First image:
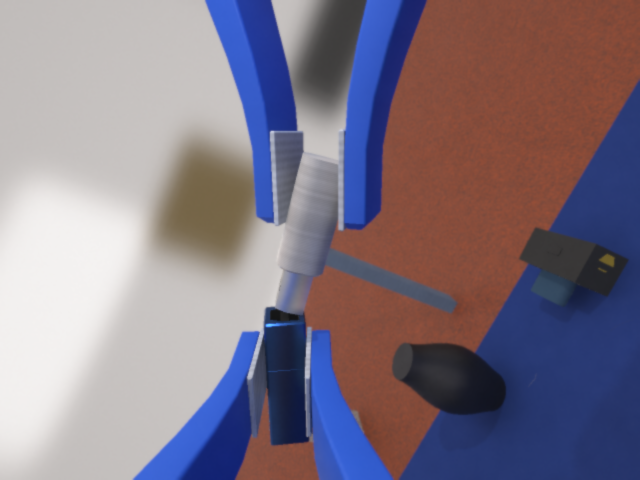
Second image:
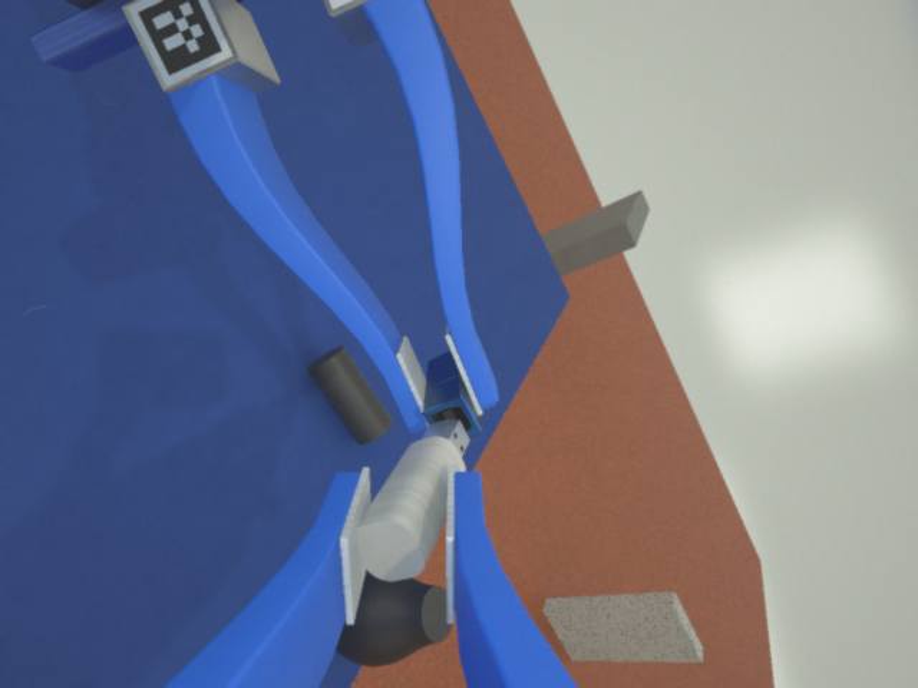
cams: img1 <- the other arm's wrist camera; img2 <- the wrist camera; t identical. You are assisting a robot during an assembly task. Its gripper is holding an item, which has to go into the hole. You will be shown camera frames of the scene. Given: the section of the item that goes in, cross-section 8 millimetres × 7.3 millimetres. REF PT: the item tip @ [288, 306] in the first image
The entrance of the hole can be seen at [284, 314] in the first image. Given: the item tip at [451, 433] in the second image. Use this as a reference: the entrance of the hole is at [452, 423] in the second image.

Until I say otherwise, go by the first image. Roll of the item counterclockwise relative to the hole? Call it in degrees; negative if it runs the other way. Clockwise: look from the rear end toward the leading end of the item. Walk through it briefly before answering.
Across its leading end, its midline runs from [275, 303] to [301, 309]
Matched to the hole, that would run from [275, 303] to [301, 308]
So it's rolled about 1° clockwise
Final answer: -1
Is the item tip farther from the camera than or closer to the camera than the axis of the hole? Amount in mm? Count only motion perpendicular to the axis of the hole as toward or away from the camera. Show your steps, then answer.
The first image: leading end at [288, 306], hole at [284, 314]
The second image: leading end at [451, 433], hole at [452, 423]
Let g be the gap along the axis, d the offset away from the first image's camera, and s the offset to the right in the first image
s ≈ 1.2 mm
In the first image it looks 1.9 mm out along the axis: 0.91 g + 0.42 d = 1.9
In the second image it looks 2.5 mm out along the axis: 0.44 g + 0.8 d + 0.4 s = 2.5
Solving: g = 1.2 mm, d = 1.8 mm
Final answer: Farther, 1.8 mm
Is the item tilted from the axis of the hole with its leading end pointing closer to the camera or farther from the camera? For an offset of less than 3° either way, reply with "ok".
Farther
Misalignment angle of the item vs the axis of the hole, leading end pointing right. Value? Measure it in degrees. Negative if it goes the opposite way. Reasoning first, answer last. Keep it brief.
Leading end at [288, 306]
30 mm back along its center line: [316, 199]
If it were straight, that would be at [283, 194]
The difference has a component of 32.3 px right
At about 4.05 px/mm, that's 32.3 / 4.05 = 8.0 mm
Its rear end leans asin(8.0 / 30) = 15° that way, so its leading end points left
Final answer: -15
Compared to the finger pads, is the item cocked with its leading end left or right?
Left
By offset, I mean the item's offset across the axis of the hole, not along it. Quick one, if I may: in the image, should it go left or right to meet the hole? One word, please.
left
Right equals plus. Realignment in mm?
-1.2 mm
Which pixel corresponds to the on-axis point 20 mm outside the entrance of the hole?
[281, 240]
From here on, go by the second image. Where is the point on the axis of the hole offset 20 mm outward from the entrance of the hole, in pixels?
[453, 467]
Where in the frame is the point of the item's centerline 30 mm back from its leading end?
[408, 514]
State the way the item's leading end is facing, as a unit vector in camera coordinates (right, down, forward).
[0.26, -0.35, 0.90]
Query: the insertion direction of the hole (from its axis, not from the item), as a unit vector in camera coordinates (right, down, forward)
[-0.02, -0.31, 0.95]
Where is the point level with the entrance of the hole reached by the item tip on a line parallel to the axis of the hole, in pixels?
[451, 431]
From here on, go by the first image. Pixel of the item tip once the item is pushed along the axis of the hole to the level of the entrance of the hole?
[288, 311]
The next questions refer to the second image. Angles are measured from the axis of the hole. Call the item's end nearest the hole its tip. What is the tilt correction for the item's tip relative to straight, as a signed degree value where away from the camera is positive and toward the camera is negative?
+3°
